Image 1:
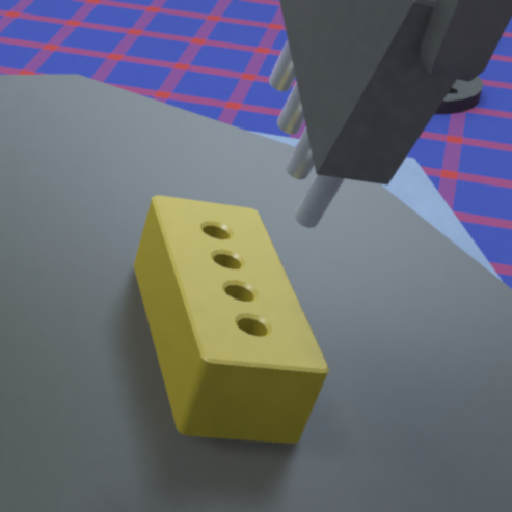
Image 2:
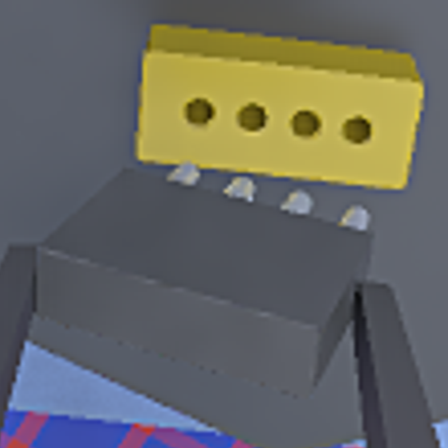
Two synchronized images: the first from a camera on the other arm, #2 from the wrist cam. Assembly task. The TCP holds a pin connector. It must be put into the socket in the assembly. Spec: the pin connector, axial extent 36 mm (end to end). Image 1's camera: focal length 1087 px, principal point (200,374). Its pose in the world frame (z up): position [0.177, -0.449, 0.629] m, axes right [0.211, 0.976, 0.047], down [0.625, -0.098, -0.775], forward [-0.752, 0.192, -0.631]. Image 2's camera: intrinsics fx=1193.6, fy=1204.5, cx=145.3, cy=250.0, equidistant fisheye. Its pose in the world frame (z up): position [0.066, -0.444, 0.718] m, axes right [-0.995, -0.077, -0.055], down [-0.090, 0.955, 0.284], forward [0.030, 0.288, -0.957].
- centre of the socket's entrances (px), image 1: (234,274)
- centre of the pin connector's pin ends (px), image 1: (292,147)
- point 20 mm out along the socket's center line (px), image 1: (276,148)
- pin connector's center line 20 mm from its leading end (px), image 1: (355,27)
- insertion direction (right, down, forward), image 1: [-0.26, 0.77, 0.58]
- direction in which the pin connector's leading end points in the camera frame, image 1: [-0.30, 0.53, 0.79]
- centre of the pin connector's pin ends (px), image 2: (271,194)
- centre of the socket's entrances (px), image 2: (278,122)
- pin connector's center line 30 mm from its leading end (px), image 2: (191,296)
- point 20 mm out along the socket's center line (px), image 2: (282,181)
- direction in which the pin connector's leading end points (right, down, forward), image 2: [0.39, -0.42, 0.82]
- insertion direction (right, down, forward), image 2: [0.07, -0.49, 0.87]
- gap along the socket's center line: 21.1 mm
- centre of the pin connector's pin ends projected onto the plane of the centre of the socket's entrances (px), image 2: (268,131)
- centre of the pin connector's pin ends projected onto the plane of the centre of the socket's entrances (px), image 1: (246,281)
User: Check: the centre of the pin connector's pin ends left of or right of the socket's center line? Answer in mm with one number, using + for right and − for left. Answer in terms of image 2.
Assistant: -1.6
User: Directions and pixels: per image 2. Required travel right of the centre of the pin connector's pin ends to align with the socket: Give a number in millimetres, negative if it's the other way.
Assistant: 1.6
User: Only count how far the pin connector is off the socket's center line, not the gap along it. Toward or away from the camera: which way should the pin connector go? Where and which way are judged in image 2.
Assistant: Toward the camera
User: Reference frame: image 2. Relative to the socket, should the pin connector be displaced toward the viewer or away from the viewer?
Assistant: Toward the viewer
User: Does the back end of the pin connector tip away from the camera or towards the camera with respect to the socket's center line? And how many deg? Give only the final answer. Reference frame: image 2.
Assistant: towards, 4 degrees
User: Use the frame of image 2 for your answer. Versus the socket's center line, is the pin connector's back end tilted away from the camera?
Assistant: no
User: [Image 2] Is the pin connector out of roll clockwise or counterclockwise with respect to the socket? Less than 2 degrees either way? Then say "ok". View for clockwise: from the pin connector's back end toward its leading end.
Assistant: ok
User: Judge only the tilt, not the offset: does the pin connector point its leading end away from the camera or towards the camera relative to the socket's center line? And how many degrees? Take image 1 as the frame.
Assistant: away, 18 degrees
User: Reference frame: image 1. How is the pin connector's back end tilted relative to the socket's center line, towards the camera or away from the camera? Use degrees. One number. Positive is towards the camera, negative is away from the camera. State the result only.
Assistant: 18
